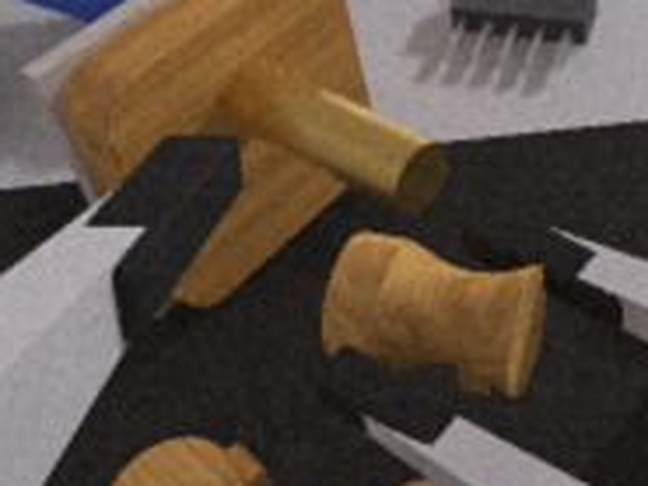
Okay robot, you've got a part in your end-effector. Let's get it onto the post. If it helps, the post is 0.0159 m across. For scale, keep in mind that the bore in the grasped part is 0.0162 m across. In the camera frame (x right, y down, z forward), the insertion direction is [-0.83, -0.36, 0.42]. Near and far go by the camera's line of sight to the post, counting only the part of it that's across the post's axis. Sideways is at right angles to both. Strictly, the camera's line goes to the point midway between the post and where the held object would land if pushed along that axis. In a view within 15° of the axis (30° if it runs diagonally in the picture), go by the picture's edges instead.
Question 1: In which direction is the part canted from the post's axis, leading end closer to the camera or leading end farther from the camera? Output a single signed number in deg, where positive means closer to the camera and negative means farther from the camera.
12

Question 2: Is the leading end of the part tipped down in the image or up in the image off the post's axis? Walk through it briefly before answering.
Leading end at [350, 297]
30 mm back along its center line: [518, 329]
If it were straight, that would be at [488, 375]
The difference has a component of 52.7 px up in the image
At about 6.21 px/mm, that's 52.7 / 6.21 = 8.5 mm
Its back end leans asin(8.5 / 30) = 16° that way, so its leading end points down in the image
So: down

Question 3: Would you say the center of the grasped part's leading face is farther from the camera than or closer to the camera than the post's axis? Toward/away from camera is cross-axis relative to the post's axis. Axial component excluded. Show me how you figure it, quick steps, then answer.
Leading end at [350, 297], post at [422, 178]
Gap along the axis ≈ 14.7 mm
Pushed straight on, it lands at [289, 262]
Its miss has a component of 75.2 px closer to the camera
Scale that way ≈ 2.99 px/mm
Offset = 75.2 / 2.99 = 25.2 mm
So: closer

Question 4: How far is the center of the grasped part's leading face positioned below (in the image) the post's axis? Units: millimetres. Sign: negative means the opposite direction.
25.2
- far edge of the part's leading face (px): [371, 307]
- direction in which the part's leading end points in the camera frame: [-0.97, -0.15, 0.18]
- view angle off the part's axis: 69°
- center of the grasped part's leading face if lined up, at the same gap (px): [480, 207]
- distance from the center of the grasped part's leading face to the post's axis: 35.6 mm
